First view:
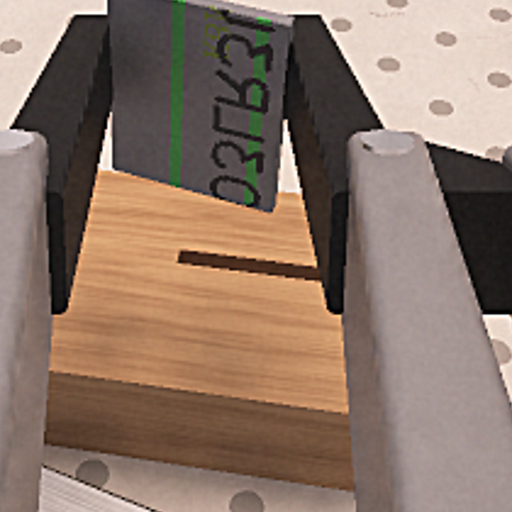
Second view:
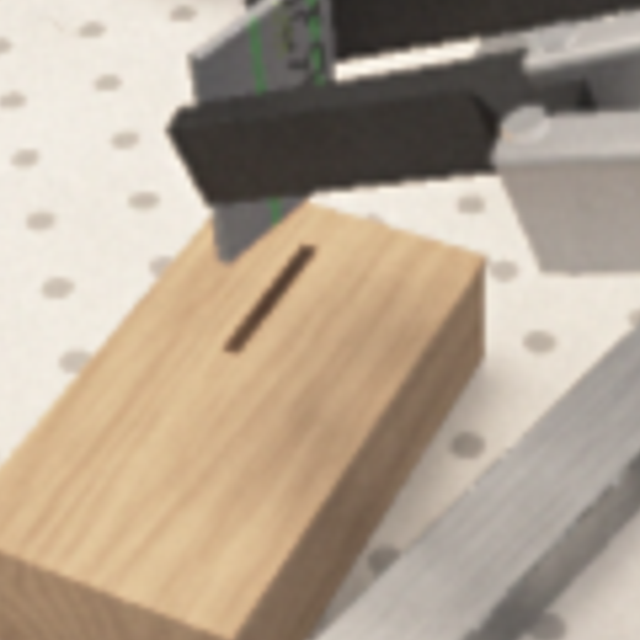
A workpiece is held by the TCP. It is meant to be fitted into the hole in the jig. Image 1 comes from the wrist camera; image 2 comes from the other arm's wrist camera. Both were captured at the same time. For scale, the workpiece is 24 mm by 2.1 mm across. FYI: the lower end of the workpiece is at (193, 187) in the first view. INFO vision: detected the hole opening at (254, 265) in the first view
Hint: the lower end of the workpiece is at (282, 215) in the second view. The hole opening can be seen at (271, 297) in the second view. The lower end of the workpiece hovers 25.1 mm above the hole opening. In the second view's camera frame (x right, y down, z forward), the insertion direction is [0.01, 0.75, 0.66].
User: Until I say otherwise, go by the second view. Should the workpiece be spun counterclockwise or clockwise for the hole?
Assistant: Counterclockwise
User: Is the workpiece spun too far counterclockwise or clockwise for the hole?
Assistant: Clockwise
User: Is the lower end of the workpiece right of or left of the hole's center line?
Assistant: Right
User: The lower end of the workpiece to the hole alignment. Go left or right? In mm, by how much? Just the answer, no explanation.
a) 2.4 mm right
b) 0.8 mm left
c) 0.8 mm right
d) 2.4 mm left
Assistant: d
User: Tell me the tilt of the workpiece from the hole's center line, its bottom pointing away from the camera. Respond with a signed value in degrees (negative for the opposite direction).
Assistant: -2
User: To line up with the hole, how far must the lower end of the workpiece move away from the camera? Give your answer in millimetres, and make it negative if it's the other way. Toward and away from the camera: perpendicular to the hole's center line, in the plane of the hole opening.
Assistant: 11.4
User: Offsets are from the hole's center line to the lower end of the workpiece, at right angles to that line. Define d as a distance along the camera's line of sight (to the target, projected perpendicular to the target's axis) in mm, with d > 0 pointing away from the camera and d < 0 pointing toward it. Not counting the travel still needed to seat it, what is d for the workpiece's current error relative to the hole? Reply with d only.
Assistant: -11.4
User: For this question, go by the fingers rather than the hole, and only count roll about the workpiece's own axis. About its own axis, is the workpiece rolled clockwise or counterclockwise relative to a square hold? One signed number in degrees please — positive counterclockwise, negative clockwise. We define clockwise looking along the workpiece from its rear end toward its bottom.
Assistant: -20
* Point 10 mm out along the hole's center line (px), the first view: (256, 224)
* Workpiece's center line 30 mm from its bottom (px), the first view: (198, 12)
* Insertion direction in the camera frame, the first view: [0.00, 0.76, 0.65]
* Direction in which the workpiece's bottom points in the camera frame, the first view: [-0.03, 0.79, 0.62]
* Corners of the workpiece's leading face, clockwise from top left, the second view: (217, 261), (332, 166), (344, 171), (229, 267)
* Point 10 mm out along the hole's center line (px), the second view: (267, 245)
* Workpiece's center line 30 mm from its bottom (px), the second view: (260, 22)
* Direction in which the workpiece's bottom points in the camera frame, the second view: [0.05, 0.77, 0.63]
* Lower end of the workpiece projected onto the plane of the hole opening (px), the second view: (292, 351)
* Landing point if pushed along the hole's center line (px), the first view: (193, 298)
